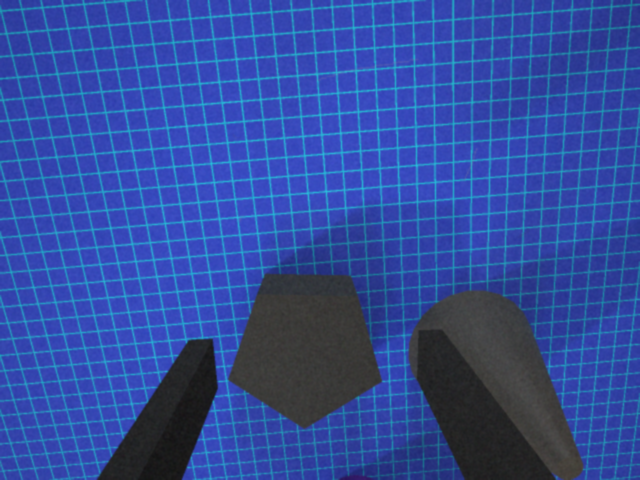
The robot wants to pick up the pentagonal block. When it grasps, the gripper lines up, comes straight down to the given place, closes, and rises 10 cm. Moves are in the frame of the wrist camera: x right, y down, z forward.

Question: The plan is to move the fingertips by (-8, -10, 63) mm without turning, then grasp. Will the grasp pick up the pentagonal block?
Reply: Yes.

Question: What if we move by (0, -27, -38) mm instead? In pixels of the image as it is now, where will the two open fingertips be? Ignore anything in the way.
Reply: (179, 311) and (450, 301)

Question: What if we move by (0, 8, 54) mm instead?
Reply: (244, 343) and (390, 337)

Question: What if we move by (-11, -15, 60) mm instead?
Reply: (226, 299) and (368, 294)

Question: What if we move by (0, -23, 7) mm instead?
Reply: (221, 299) and (412, 292)
